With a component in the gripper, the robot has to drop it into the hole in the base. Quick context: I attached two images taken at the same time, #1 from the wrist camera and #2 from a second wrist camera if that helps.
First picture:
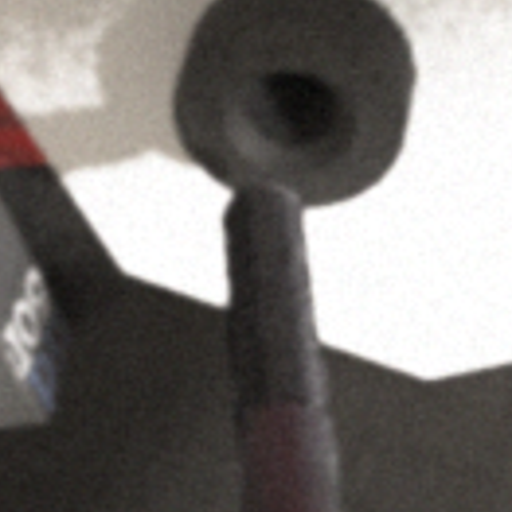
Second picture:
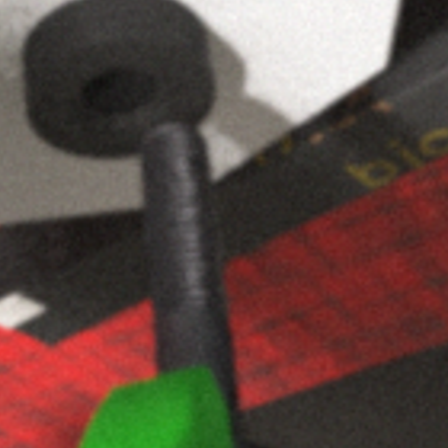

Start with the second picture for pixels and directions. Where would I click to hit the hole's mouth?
(121, 103)
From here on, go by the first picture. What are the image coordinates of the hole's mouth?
(288, 120)
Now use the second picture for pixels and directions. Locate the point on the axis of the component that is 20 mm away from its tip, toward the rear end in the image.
(187, 281)
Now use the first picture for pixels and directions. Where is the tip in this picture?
(261, 213)
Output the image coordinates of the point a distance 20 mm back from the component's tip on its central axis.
(277, 373)
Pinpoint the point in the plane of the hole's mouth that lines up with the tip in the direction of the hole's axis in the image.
(275, 162)
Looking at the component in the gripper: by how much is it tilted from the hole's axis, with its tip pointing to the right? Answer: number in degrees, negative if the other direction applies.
-13.1
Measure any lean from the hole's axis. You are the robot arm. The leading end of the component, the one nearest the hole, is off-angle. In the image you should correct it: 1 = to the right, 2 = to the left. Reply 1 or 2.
1
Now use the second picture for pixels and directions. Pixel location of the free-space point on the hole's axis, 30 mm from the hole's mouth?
(151, 335)
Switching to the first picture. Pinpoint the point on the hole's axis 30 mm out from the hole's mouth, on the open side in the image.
(230, 348)
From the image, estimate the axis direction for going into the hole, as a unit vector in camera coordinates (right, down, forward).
[0.23, -0.72, 0.66]
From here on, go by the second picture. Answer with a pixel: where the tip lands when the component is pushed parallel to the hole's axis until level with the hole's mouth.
(166, 95)
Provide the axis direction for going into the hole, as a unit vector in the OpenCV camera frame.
[-0.08, -0.87, 0.50]
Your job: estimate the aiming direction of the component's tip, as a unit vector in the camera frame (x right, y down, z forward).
[0.00, -0.74, 0.67]
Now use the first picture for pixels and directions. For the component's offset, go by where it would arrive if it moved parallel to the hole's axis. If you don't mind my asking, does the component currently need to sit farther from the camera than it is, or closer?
closer
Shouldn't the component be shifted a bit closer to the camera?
Yes
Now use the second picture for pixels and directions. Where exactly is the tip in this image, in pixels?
(174, 149)
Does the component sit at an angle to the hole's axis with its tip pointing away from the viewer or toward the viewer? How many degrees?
away, 13.0°
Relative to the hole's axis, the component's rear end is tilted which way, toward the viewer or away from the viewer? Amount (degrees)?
toward, 13.0°
